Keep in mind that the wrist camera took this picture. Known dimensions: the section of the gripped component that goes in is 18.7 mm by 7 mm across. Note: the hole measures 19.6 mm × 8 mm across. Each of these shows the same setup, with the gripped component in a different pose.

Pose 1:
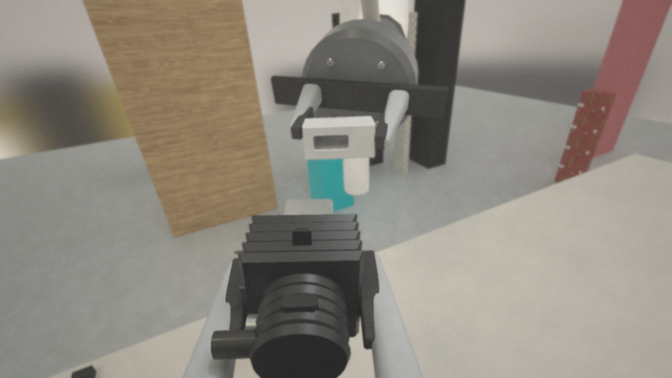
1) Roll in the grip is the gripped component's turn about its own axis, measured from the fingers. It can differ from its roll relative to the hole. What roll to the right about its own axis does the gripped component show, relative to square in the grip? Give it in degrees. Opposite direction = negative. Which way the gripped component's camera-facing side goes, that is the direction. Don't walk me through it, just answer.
2.7
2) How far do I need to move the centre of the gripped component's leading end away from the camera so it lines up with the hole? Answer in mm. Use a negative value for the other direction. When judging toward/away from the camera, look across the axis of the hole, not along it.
-12.6
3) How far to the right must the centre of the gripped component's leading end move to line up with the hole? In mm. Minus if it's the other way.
7.0
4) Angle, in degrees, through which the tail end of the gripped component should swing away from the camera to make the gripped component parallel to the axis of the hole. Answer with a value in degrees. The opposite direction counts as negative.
-2.5
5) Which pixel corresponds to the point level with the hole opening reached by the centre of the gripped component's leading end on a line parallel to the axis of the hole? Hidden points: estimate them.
(316, 162)

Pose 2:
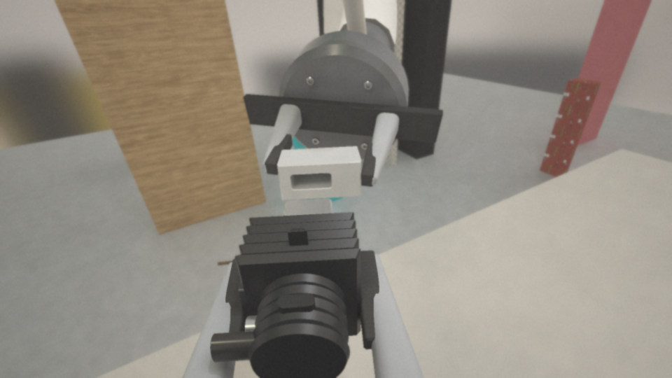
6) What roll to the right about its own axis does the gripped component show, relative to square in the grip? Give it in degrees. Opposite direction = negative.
0.0
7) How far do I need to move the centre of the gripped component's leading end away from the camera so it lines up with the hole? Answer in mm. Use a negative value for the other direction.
0.0
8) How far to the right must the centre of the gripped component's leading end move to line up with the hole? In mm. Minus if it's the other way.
0.2
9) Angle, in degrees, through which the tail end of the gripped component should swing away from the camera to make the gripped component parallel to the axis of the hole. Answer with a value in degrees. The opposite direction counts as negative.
-0.6
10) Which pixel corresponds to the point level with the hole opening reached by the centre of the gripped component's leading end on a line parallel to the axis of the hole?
(310, 181)

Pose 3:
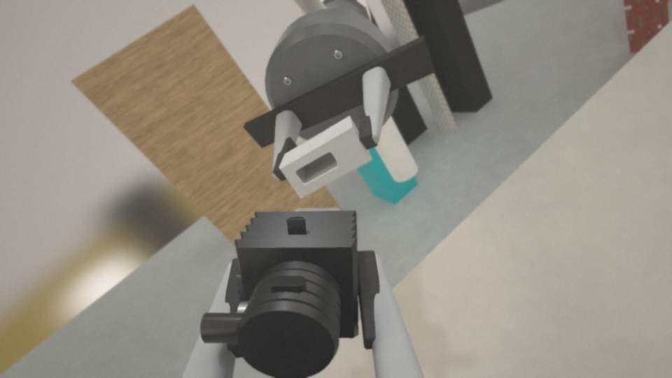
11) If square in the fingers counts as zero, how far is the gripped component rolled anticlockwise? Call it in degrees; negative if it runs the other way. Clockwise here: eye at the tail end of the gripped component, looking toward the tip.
-0.4
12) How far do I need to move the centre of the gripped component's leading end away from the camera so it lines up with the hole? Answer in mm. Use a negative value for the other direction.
-11.9
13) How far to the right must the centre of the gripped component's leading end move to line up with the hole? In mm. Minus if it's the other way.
-2.7
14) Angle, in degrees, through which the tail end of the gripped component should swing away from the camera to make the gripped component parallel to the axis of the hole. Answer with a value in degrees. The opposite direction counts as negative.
4.6
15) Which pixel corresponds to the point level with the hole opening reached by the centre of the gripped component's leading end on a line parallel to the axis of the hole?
(320, 191)

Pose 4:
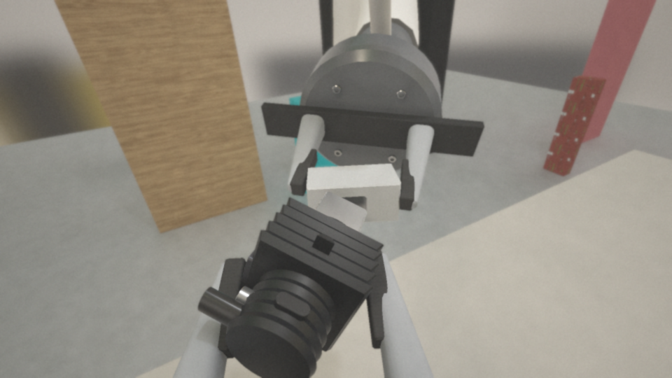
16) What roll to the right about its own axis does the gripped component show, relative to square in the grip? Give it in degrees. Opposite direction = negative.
23.4
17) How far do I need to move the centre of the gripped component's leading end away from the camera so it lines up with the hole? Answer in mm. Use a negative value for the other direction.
2.8
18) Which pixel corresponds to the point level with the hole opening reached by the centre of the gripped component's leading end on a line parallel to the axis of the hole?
(343, 200)

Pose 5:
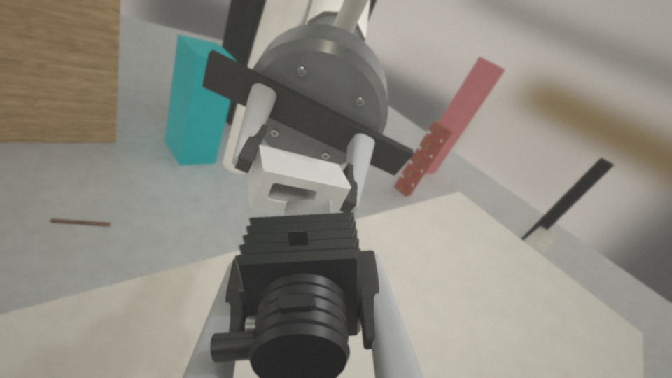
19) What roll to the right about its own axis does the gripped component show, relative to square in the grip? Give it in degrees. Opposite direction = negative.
0.0
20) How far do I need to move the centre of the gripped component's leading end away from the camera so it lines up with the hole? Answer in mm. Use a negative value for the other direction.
-3.7
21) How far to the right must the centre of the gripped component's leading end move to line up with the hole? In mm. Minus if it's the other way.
-5.2
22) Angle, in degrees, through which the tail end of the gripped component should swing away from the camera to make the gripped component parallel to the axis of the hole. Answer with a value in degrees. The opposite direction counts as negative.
9.9
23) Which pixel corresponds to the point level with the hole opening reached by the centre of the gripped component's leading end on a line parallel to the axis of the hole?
(306, 198)

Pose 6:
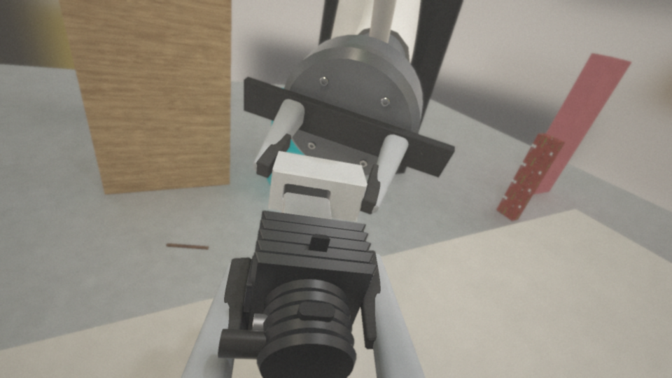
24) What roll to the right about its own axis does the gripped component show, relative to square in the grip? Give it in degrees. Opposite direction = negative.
15.3
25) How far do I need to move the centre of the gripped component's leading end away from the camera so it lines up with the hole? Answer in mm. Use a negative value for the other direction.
-0.4
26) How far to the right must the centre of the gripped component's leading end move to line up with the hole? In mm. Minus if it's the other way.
0.0
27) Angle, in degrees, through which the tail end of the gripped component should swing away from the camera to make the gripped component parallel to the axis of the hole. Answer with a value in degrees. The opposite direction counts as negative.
-3.5
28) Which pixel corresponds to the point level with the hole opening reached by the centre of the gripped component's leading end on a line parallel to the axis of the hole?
(306, 196)

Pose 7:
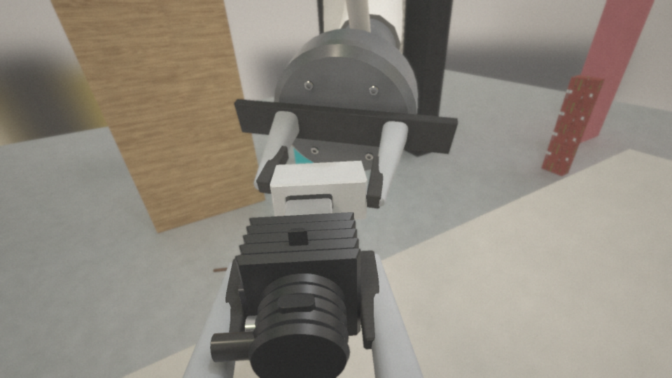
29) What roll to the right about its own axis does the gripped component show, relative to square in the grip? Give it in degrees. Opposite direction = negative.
0.0
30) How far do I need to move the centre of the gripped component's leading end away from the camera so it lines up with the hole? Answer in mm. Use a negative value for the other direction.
0.0
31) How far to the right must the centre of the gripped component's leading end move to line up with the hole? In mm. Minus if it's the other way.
0.0
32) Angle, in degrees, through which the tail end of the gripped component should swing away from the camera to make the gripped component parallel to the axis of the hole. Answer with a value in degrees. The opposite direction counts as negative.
0.0
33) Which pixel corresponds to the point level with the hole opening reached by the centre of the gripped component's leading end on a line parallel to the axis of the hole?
(309, 203)

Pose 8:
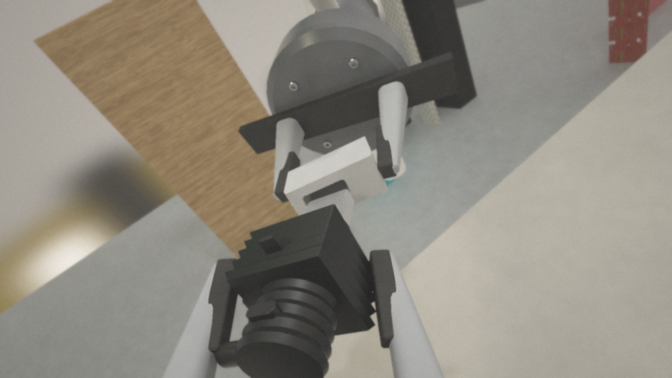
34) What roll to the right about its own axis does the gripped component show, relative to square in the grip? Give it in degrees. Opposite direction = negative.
-25.6
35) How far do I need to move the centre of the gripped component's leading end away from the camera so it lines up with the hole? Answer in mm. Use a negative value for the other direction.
-0.4
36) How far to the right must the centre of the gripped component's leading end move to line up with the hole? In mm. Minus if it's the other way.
-1.8
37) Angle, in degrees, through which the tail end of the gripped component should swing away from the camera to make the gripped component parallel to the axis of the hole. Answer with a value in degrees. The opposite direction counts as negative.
-3.9
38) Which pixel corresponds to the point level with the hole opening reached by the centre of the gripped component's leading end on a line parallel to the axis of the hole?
(331, 196)
